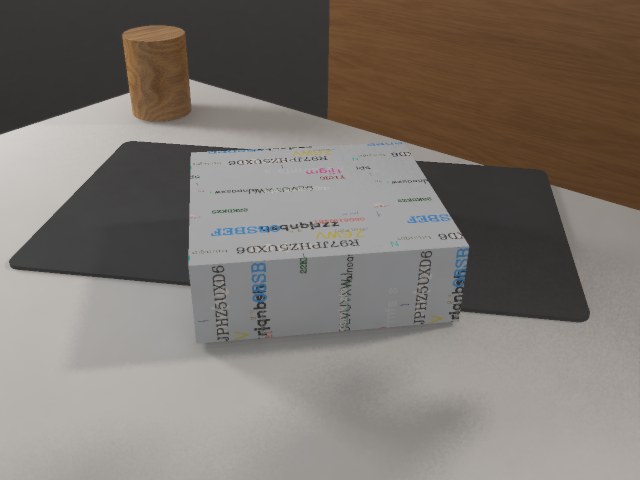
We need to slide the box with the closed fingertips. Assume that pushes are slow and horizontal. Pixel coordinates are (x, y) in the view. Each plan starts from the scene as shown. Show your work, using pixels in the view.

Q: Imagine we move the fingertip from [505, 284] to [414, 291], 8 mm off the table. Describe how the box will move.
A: Center of mass: [313, 229]
Looking along the push, its line passes 50 mm left of the center of mass.
Pushing on the left turns it clockwise.
Answer: It slides, and turns clockwise by about 10° (seen from above).

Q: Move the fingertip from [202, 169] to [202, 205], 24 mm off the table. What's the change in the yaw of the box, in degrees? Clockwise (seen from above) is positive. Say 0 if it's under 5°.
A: Center of mass: [313, 229]
Looking along the push, its line passes 69 mm right of the center of mass.
Pushing on the right turns it counterclockwise.
Answer: -16
